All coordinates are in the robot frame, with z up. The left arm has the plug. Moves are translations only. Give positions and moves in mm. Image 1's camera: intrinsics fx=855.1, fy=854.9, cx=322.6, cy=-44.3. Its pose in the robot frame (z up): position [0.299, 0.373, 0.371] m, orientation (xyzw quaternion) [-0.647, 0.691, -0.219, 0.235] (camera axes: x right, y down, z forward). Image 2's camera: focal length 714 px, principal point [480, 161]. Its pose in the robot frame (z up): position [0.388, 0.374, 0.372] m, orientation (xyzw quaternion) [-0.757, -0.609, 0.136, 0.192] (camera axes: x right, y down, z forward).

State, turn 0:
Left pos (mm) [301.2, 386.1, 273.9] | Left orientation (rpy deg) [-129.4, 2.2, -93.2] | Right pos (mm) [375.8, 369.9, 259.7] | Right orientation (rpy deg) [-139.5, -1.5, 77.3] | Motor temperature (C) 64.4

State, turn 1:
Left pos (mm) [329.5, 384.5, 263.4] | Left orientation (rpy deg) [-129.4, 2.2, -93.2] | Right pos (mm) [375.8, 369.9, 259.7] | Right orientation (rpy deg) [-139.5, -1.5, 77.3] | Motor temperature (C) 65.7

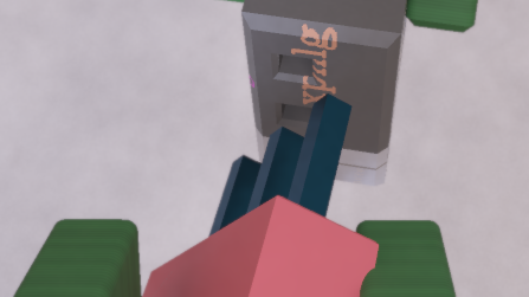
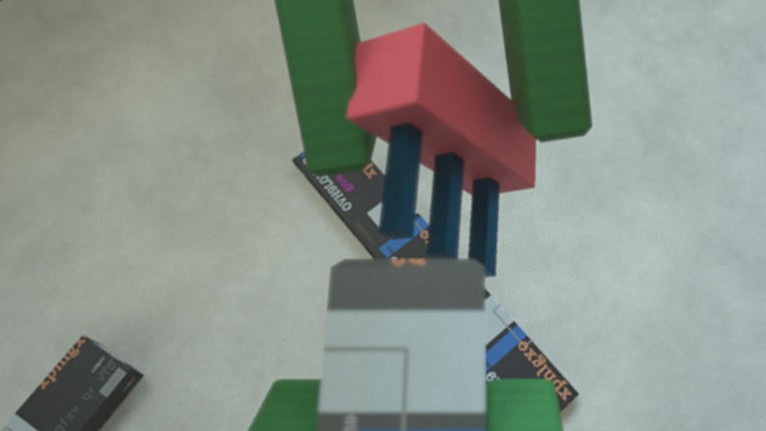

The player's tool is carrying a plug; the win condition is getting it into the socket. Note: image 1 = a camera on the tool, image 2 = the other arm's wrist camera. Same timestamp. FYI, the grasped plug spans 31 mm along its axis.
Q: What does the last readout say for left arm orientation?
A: [-129.4, 2.2, -93.2]
